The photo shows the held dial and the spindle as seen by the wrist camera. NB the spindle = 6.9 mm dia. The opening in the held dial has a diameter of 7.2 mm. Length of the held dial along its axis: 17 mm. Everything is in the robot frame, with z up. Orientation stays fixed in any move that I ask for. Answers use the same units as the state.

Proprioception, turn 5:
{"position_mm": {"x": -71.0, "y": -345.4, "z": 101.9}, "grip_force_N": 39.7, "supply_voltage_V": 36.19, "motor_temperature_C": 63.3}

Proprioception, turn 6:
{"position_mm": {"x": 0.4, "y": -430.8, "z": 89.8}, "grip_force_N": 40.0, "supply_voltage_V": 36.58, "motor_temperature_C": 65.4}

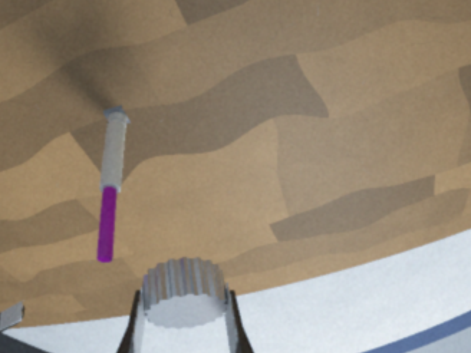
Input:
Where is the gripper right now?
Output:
{"x": 0.4, "y": -430.8, "z": 89.8}
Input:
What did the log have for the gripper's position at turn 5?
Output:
{"x": -71.0, "y": -345.4, "z": 101.9}
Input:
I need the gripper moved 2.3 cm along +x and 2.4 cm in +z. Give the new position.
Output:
{"x": 23.4, "y": -430.8, "z": 113.8}
